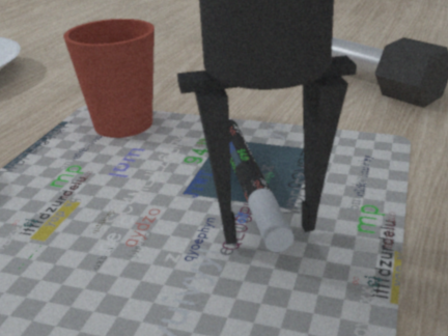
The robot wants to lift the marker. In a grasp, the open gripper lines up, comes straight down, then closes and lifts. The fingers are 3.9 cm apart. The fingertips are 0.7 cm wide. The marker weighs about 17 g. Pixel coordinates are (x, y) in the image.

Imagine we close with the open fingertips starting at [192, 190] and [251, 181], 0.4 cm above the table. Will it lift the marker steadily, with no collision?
No
